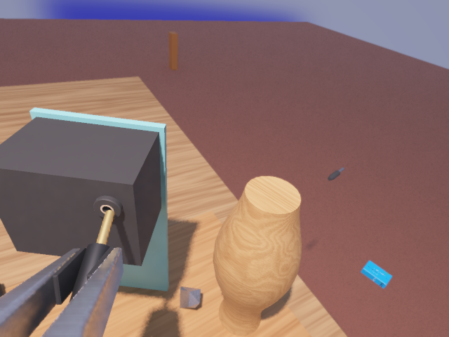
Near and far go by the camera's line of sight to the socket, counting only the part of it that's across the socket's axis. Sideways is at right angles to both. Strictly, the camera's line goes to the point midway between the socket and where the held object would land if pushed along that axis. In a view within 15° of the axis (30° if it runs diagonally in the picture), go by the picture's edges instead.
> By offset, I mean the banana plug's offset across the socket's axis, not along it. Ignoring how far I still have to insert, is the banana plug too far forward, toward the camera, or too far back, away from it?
It's too far forward.
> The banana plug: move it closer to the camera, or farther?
Farther
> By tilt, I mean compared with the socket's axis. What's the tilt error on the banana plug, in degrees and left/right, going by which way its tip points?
9.9° left
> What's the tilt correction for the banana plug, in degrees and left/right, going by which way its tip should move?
9.9° right
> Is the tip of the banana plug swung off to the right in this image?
No.
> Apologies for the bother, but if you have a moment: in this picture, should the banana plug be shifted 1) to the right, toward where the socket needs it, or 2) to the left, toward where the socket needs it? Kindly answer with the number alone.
2
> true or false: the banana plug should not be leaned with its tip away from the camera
false
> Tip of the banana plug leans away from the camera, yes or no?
No
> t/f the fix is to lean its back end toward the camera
true
